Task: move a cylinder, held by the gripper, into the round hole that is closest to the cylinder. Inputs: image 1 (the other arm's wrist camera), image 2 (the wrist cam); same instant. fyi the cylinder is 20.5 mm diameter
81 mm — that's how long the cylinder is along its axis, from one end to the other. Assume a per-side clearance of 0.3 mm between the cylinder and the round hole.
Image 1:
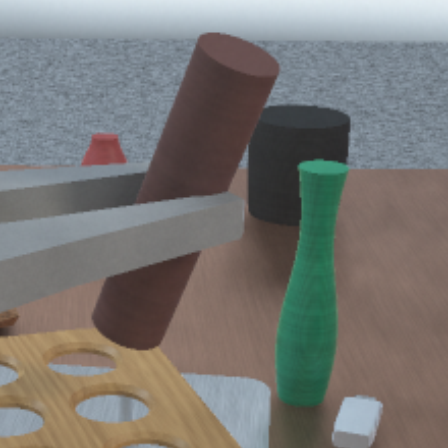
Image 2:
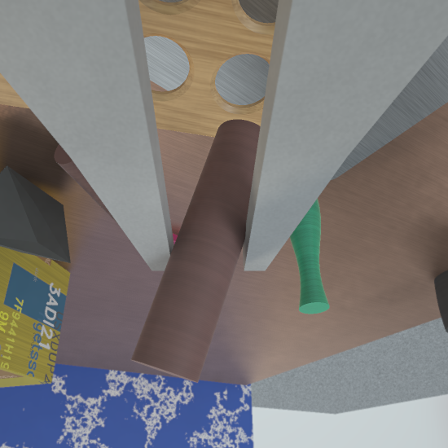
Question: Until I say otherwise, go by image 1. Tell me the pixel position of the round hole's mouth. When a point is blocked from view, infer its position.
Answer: (112, 402)

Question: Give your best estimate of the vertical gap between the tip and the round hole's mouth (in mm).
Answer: 22.4 mm

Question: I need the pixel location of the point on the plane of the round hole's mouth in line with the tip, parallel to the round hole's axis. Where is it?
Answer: (125, 399)

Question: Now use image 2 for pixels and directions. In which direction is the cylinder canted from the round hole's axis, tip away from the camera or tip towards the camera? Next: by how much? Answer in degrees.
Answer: Towards, 8 deg

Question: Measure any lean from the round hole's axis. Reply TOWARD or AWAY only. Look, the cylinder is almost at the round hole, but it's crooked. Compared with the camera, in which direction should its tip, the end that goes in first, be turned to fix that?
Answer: AWAY

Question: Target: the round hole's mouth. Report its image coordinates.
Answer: (244, 85)

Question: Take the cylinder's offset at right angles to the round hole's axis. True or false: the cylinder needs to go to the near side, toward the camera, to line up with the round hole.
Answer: True

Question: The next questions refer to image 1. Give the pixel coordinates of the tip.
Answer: (127, 326)

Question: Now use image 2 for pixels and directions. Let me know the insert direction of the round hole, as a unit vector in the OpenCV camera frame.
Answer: [0.00, -0.91, 0.42]

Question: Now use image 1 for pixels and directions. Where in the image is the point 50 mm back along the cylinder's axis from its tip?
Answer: (192, 168)

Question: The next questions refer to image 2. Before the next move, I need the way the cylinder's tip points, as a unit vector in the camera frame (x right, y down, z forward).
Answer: [0.31, -0.92, 0.24]

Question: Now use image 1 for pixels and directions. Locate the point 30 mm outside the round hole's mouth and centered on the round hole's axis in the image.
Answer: (114, 302)

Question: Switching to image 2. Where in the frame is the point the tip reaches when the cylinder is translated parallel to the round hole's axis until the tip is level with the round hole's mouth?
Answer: (243, 95)

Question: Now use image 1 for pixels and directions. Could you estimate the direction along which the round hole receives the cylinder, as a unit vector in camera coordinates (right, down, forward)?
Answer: [-0.01, 0.89, 0.46]

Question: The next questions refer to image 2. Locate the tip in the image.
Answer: (245, 141)
